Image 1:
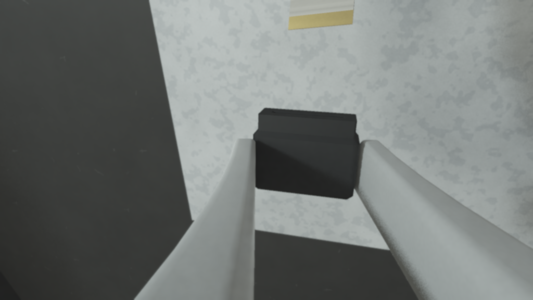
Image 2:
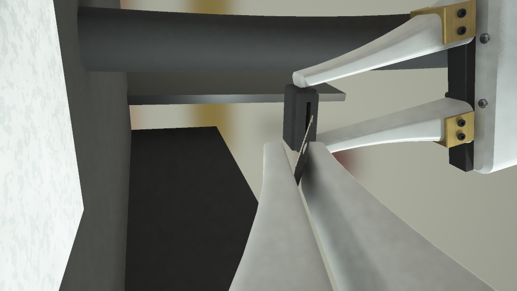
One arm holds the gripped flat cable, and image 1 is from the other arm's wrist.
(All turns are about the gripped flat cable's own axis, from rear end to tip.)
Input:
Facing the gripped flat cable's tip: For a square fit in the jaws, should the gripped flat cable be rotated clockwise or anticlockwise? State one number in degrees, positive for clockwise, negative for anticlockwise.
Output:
14
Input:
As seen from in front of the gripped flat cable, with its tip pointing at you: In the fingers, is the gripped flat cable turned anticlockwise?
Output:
yes
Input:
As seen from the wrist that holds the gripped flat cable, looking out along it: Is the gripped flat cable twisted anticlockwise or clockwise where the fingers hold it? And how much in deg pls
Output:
14° clockwise
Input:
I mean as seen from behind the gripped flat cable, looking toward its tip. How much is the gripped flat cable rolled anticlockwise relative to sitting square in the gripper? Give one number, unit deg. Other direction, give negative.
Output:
-14
